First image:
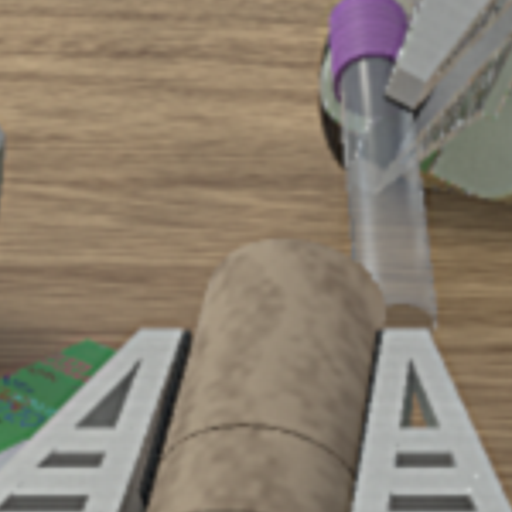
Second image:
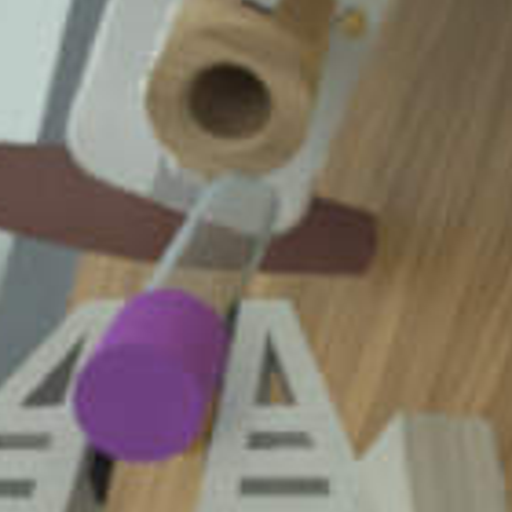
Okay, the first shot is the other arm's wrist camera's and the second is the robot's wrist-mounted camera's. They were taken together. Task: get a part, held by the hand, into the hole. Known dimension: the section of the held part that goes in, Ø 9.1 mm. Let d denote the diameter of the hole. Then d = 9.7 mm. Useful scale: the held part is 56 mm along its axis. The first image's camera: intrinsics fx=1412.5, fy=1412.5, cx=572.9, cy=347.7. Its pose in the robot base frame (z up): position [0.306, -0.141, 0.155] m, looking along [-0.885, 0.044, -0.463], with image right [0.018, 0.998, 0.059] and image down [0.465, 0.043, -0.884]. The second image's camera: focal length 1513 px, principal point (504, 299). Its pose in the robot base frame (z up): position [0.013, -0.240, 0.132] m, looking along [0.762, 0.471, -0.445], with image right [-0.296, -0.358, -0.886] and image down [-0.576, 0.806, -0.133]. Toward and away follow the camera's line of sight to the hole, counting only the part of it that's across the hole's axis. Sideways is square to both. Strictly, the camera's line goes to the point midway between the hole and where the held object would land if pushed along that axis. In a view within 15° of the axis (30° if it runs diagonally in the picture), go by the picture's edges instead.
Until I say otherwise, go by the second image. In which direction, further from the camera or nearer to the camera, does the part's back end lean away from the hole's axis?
Nearer
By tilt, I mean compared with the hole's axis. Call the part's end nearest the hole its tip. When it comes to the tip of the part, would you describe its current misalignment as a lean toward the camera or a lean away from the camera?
Away
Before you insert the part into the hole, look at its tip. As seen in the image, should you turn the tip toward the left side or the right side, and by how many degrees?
The left side, 4 degrees
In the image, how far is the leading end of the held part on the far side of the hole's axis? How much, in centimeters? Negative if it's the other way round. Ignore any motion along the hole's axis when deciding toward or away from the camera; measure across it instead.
1.06
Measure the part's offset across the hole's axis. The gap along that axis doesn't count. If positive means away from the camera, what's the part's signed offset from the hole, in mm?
+10.6 mm
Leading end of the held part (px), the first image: (397, 328)
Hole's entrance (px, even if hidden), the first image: (297, 305)
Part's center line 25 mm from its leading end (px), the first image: (383, 177)
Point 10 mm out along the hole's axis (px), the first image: (309, 245)
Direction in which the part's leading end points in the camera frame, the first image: [0.15, 0.75, -0.64]
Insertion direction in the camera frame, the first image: [0.00, 0.71, -0.71]
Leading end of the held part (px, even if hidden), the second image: (242, 204)
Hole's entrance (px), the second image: (228, 106)
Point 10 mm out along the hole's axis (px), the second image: (216, 143)
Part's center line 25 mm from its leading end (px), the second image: (204, 277)
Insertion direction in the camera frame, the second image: [-0.02, -0.51, 0.86]
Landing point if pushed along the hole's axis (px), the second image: (244, 196)
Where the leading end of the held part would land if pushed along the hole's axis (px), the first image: (396, 341)
